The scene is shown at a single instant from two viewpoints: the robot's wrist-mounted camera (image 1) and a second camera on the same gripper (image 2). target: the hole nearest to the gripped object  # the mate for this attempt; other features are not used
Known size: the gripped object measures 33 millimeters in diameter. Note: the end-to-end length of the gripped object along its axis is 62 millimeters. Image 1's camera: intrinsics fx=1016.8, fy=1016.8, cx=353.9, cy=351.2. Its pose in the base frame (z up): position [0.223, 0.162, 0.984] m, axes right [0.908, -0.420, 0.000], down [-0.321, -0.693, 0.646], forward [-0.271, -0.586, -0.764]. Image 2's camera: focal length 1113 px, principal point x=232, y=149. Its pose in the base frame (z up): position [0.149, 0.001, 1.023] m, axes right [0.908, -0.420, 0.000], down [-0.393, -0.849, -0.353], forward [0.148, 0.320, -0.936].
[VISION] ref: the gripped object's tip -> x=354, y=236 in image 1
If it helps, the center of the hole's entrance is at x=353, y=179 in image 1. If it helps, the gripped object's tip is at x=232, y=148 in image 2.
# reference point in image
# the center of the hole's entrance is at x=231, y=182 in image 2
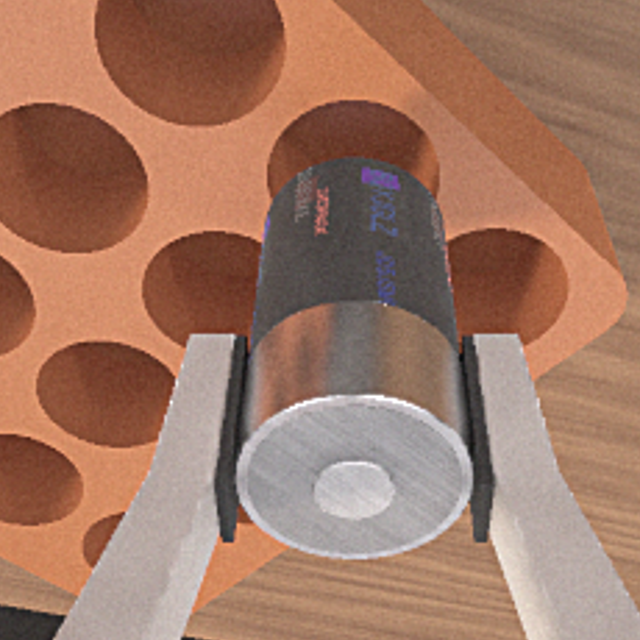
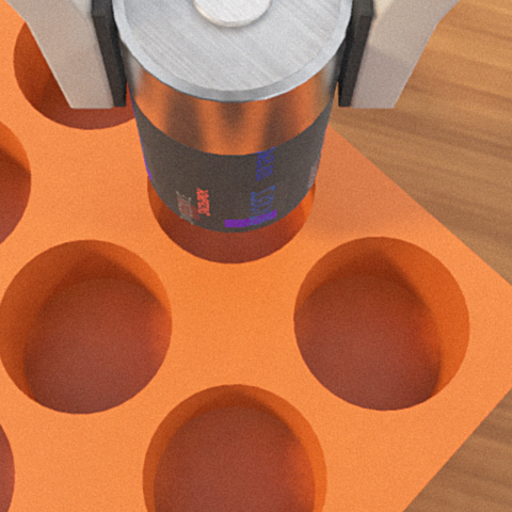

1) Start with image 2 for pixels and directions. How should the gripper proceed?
It's lined up and straight, so push it straight in.
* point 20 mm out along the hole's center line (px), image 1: x=353, y=236
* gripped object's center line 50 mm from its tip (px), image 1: x=354, y=428
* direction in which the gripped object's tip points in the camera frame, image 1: [0.00, -0.65, 0.76]
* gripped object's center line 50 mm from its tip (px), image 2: x=232, y=26
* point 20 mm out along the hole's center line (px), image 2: x=231, y=147
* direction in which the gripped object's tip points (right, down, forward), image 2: [0.00, 0.35, 0.94]
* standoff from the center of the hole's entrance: 19.8 mm
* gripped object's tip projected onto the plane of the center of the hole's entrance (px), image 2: x=232, y=182
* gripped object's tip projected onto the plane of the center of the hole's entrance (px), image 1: x=354, y=180
